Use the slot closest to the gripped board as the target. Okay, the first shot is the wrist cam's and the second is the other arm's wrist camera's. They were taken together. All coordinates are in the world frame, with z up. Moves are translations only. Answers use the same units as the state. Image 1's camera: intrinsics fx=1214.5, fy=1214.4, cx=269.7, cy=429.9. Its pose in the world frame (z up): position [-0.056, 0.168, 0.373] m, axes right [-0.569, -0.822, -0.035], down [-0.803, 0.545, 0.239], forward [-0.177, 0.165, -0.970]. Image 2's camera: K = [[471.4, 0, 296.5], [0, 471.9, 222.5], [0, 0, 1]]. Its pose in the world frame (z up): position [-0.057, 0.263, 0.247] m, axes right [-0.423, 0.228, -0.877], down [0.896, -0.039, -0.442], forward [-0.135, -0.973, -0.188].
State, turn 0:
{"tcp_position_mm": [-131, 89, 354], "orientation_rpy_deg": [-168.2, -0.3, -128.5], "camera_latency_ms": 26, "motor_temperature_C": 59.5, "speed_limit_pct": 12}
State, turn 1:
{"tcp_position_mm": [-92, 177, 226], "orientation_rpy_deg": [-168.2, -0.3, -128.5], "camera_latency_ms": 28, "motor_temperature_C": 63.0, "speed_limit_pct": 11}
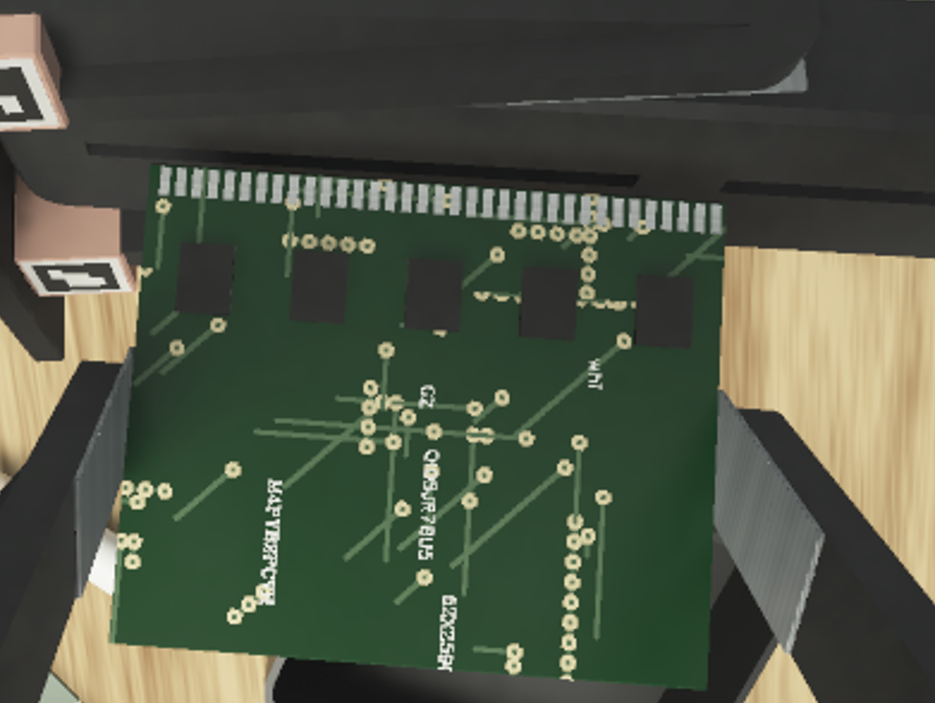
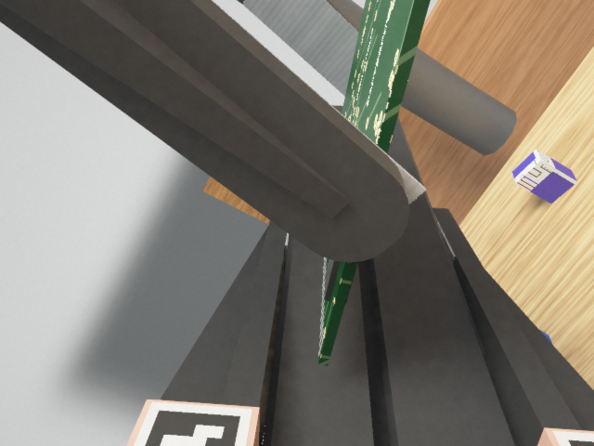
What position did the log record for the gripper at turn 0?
[-131, 89, 354]

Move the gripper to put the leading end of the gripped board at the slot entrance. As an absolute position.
[-85, 183, 214]
